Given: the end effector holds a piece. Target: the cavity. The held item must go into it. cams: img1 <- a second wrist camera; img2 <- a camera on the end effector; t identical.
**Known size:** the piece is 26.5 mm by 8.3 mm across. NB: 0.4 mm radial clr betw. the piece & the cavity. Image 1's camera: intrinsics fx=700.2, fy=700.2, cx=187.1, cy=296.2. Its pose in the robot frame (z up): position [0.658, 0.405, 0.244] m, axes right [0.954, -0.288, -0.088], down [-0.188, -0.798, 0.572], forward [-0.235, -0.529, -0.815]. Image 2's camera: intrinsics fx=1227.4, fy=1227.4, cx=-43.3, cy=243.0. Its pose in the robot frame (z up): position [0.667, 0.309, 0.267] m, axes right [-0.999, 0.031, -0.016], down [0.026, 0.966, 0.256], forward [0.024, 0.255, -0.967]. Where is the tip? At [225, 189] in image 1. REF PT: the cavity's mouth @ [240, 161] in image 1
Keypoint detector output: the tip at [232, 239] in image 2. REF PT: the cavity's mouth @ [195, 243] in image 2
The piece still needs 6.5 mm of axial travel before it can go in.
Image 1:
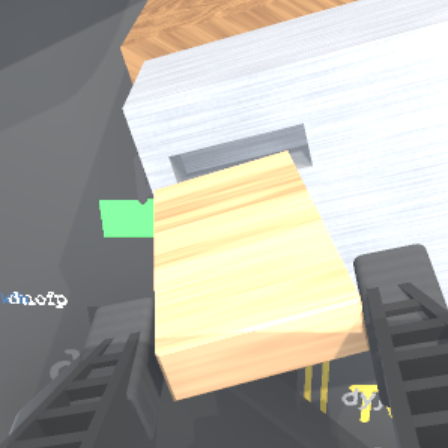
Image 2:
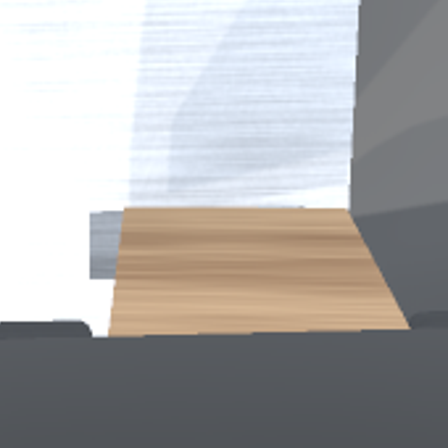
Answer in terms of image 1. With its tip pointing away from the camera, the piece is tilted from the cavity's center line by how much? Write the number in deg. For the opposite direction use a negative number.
4.5
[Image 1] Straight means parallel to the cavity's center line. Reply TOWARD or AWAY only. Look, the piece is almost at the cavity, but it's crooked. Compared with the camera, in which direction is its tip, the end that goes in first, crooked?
AWAY
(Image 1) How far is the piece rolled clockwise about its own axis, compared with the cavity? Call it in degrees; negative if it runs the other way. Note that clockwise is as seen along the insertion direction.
0.0
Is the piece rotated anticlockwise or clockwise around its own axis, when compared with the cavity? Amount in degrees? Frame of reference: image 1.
0.0°
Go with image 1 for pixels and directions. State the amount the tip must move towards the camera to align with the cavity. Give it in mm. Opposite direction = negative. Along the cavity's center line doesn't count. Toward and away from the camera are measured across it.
3.1
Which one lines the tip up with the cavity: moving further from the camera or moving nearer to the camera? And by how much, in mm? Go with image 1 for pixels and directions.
Nearer, 3.1 mm
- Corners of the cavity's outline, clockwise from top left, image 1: [168, 156], [303, 123], [312, 165], [181, 196]
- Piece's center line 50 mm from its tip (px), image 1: [259, 332]
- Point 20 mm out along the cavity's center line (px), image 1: [237, 208]
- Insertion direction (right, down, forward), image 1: [0.09, -0.57, 0.82]
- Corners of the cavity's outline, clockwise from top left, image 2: [89, 211], [303, 206], [300, 274], [90, 279]
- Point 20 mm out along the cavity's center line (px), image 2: [226, 288]
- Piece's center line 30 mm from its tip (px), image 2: [247, 324]
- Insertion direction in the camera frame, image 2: [0.02, -0.26, 0.97]
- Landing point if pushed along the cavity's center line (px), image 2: [222, 226]
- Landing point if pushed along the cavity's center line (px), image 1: [227, 174]
